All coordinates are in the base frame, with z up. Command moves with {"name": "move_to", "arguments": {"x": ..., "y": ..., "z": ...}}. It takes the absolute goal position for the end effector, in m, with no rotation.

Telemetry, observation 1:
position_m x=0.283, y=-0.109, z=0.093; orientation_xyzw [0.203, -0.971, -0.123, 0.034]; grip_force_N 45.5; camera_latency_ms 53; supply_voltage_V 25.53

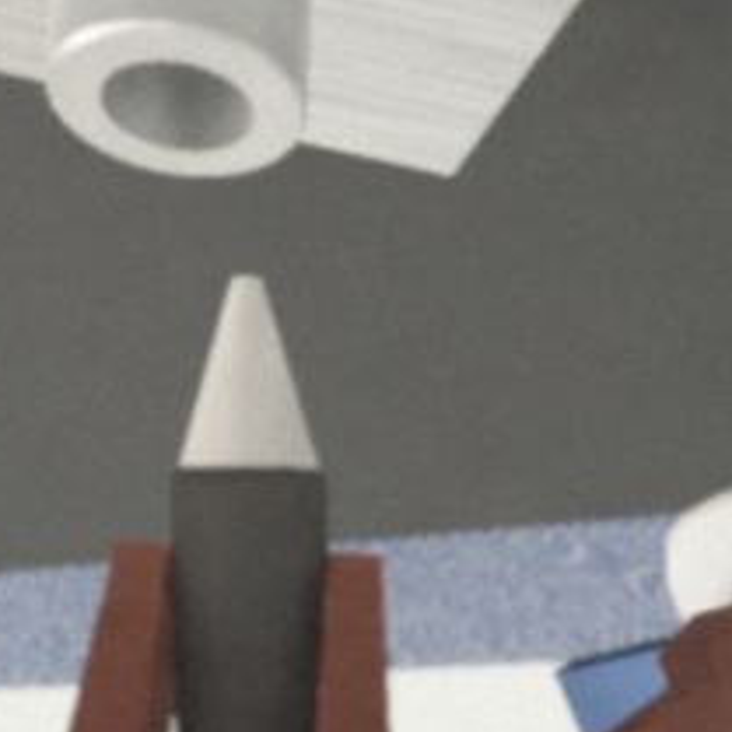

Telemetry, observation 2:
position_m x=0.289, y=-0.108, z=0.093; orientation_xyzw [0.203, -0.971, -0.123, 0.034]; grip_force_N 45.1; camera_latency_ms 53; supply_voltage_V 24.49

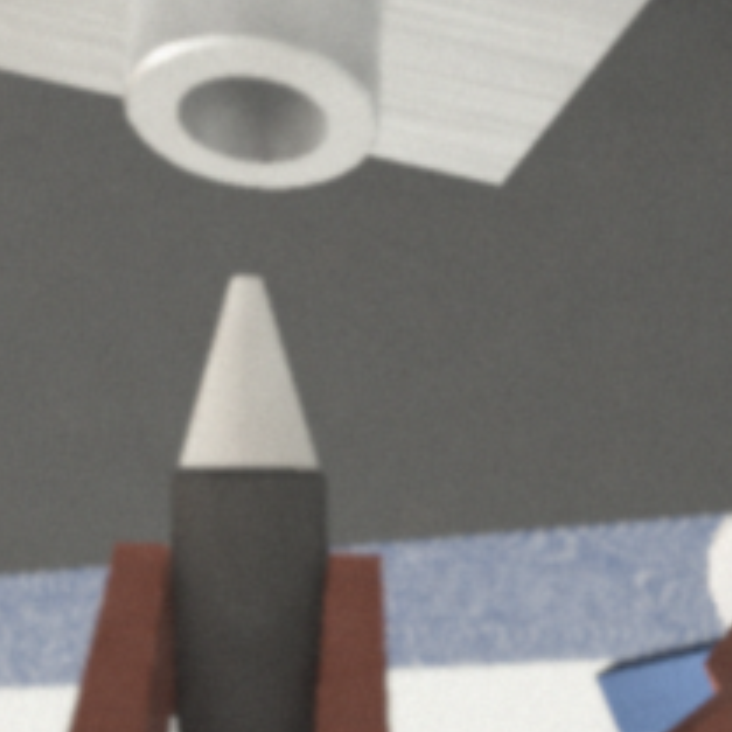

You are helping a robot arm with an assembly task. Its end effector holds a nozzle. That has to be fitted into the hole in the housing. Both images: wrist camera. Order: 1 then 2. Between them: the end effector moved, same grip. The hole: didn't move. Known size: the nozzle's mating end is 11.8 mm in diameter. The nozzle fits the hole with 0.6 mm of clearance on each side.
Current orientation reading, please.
[0.203, -0.971, -0.123, 0.034]

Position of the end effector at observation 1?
x=0.283, y=-0.109, z=0.093
